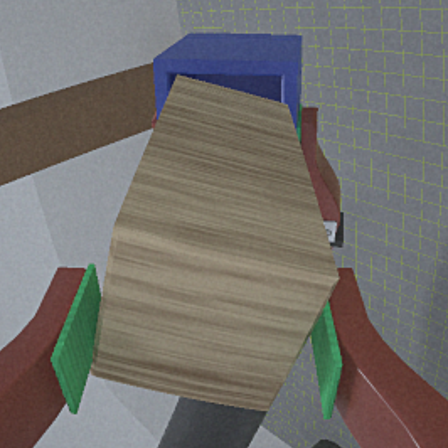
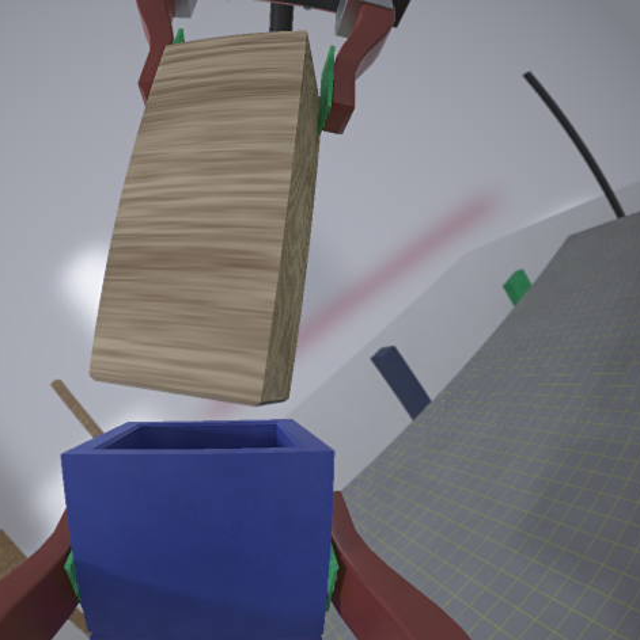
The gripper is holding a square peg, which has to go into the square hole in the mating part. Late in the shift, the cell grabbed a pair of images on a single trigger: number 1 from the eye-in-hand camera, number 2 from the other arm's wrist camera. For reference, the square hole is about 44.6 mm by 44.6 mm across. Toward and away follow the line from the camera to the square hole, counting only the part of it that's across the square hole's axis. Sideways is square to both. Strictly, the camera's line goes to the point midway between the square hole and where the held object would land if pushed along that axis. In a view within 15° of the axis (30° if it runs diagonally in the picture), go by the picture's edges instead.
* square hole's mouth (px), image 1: (224, 128)
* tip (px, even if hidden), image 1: (218, 139)
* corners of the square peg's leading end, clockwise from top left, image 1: (180, 77), (283, 105), (253, 195), (157, 171)
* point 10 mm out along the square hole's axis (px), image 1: (220, 138)
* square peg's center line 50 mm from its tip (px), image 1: (212, 204)
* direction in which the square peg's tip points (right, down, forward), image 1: [0.02, -0.42, 0.91]
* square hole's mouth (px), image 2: (203, 432)
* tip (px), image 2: (199, 392)
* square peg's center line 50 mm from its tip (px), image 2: (226, 214)
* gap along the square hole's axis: 10.9 mm
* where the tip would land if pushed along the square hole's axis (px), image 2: (200, 433)
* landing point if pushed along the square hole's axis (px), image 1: (223, 129)

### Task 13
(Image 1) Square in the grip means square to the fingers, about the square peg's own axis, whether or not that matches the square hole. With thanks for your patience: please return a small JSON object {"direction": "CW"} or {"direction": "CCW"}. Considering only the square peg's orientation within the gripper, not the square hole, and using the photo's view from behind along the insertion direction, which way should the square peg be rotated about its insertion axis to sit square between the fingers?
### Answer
{"direction": "CCW"}

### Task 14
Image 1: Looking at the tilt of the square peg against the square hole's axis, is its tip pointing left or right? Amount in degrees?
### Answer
left, 8°

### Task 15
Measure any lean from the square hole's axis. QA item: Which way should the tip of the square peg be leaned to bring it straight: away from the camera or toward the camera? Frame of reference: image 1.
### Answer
The tip should be leaned 4° toward the camera.

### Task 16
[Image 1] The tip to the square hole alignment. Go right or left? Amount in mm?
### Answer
right, 0.5 mm

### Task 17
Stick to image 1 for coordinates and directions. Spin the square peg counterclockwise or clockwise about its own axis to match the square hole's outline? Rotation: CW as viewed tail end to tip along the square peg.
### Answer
counterclockwise

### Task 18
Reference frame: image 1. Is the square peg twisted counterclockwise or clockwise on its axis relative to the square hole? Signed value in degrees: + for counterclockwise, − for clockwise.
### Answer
-16
